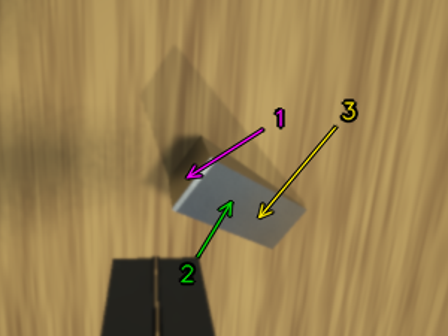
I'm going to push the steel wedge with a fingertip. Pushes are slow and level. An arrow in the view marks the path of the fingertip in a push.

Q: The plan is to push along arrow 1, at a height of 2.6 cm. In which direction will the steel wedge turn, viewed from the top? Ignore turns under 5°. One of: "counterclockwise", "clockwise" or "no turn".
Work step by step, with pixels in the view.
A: The push goes from (262, 129) to (187, 177).
In the view, it goes mostly left.
The center of mass is at (226, 192). Projected to the push's height, it's at (230, 200).
The push's line passes above the center of mass.
Pushing left, above the center of mass, turns it counterclockwise.
Answer: counterclockwise
